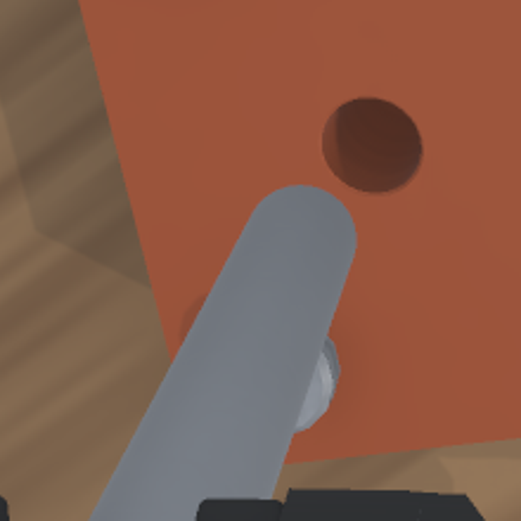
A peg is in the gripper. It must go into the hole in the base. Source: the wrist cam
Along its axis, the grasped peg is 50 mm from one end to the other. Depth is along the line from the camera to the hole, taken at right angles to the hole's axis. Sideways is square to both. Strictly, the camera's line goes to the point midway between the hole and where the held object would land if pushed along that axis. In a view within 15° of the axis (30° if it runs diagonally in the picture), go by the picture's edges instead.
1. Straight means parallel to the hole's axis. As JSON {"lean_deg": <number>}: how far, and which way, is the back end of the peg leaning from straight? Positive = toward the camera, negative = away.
{"lean_deg": 11}
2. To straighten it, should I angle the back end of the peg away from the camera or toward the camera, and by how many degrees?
Away from the camera, 11 degrees
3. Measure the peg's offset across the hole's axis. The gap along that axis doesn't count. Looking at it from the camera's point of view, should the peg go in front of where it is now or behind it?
behind
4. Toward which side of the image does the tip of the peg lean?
Left
